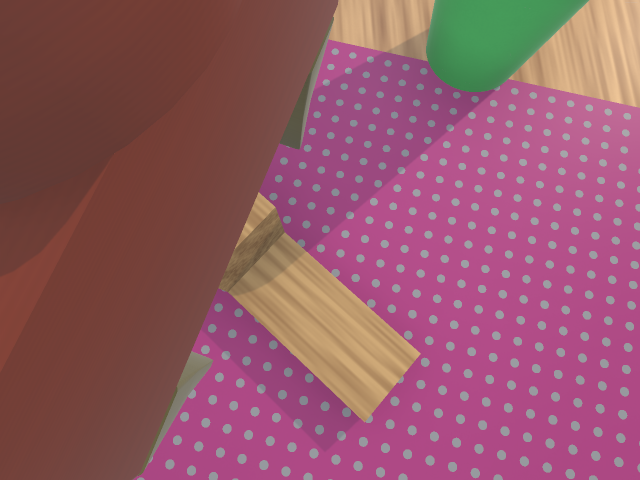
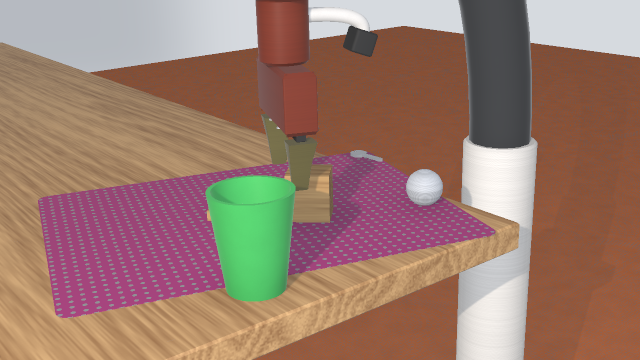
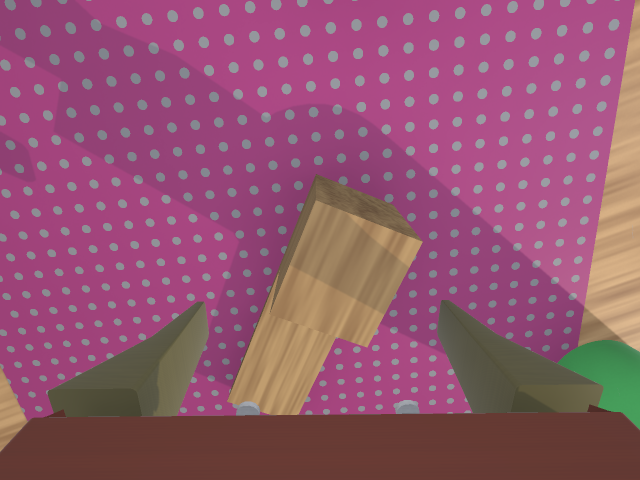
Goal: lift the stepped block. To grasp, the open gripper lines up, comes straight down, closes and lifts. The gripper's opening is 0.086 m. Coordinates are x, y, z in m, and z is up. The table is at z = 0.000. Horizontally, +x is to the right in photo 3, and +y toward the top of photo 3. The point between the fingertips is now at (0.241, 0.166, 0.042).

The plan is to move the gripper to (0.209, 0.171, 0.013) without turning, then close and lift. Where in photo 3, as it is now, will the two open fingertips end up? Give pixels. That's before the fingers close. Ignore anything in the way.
(150, 272) and (345, 271)

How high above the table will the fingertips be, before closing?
0.013 m

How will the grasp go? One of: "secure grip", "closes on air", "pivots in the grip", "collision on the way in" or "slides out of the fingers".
collision on the way in
